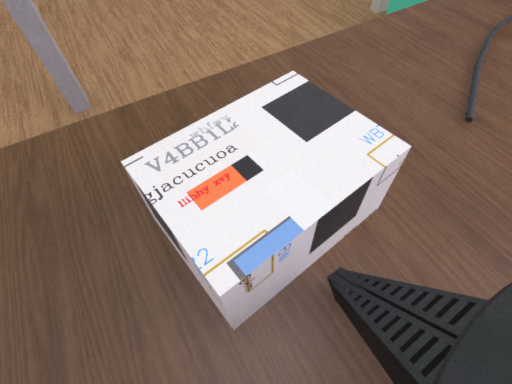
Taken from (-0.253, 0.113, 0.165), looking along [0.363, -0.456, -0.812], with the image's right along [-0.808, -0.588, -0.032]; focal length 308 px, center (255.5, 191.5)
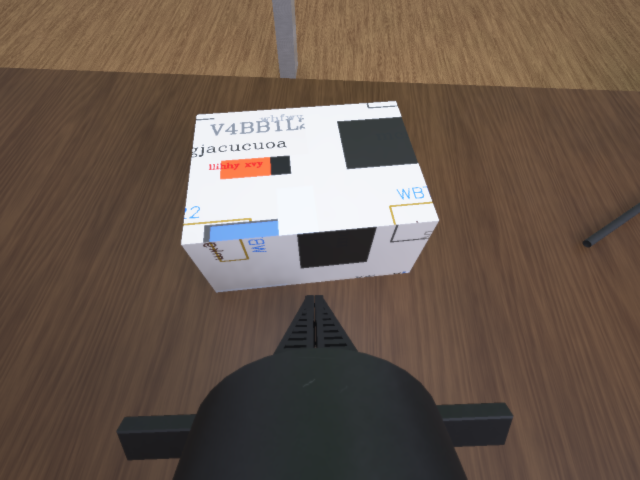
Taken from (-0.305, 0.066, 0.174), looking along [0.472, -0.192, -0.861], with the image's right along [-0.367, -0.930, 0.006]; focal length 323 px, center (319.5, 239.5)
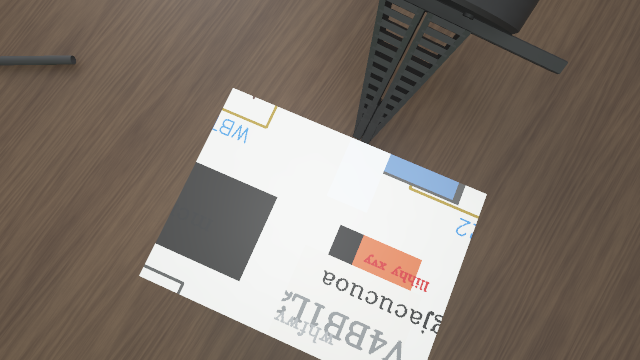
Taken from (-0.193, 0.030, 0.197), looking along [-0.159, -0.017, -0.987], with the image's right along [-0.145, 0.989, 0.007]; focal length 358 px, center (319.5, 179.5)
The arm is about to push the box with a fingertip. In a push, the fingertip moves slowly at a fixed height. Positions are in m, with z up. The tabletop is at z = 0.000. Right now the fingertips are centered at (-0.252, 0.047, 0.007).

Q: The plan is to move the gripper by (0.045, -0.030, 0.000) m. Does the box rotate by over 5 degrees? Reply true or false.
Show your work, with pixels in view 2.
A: The push goes from (314, 308) to (333, 225).
In view 2, it goes mostly up.
The center of mass is at (306, 196). Projected to the push's height, it's at (307, 217).
The push's line passes right of the center of mass.
Pushing up, right of the center of mass, turns it counterclockwise.
Answer: true
